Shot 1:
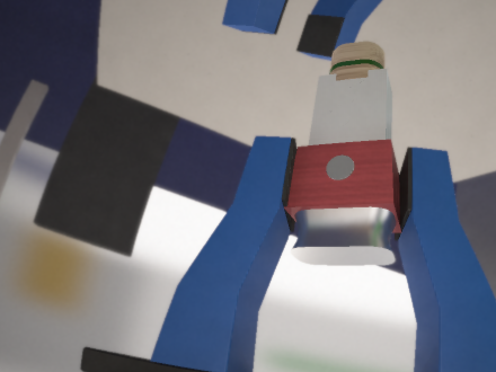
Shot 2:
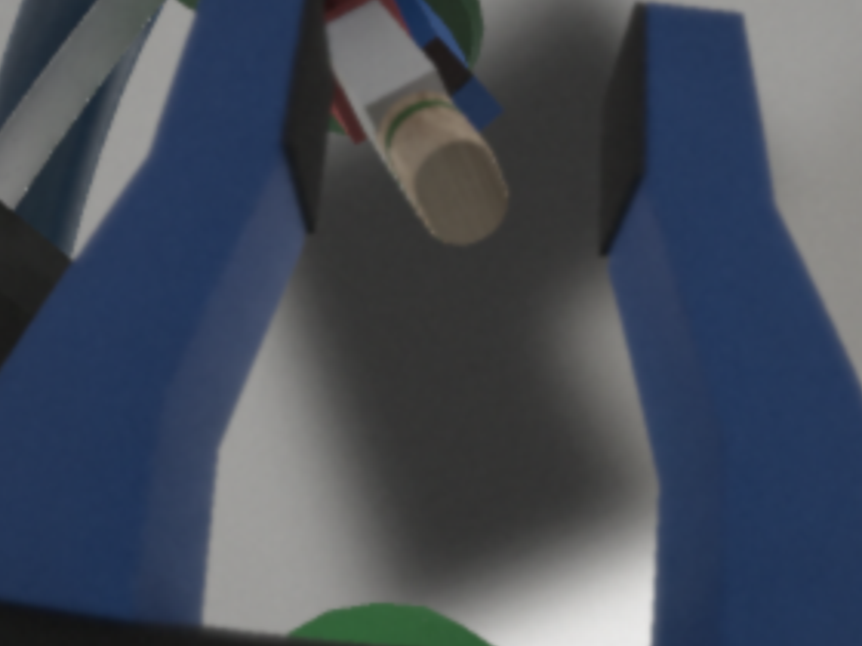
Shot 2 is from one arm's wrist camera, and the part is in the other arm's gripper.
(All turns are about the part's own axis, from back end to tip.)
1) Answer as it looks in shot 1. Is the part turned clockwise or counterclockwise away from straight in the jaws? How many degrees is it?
15° counterclockwise
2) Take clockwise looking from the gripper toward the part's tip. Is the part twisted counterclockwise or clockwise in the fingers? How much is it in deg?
15° counterclockwise
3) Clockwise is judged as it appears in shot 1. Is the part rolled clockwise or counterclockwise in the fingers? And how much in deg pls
15° counterclockwise
